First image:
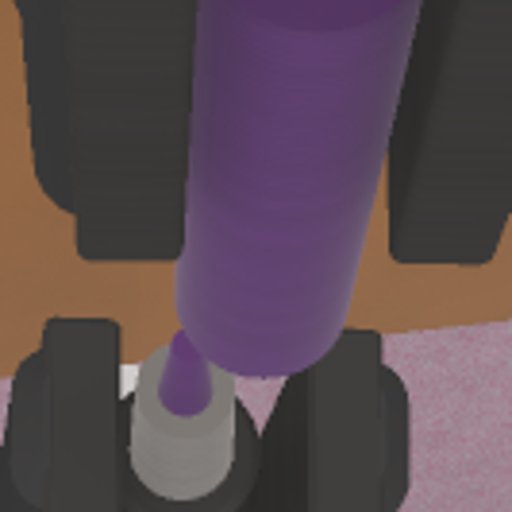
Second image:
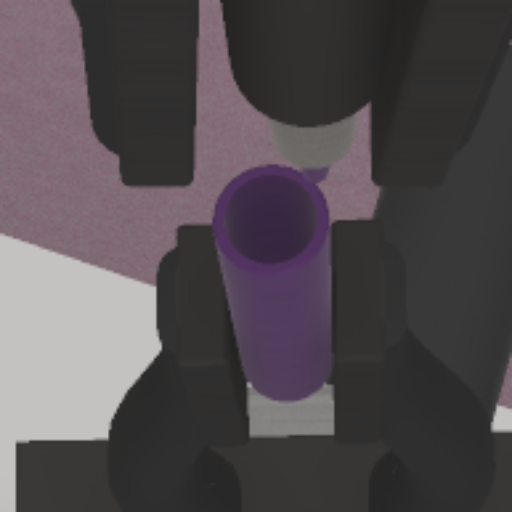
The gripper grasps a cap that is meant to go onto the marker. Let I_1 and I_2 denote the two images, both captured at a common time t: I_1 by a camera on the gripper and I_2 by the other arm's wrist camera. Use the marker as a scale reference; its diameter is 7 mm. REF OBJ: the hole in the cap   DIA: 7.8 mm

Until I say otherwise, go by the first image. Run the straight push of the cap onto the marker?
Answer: No. Move the cap 3.9 mm left. Then guide it straight on.
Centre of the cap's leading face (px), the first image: (262, 296)
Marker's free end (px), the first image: (188, 344)
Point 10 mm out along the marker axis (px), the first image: (192, 284)
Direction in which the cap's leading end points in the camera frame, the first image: [-0.03, 0.15, 0.99]
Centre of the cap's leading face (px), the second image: (270, 219)
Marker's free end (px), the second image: (315, 170)
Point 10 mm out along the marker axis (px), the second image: (317, 214)
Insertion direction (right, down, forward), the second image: [-0.08, -0.17, -0.98]
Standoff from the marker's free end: 9.5 mm
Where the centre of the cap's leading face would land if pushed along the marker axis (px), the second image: (265, 177)
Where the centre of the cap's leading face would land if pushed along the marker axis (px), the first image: (253, 352)
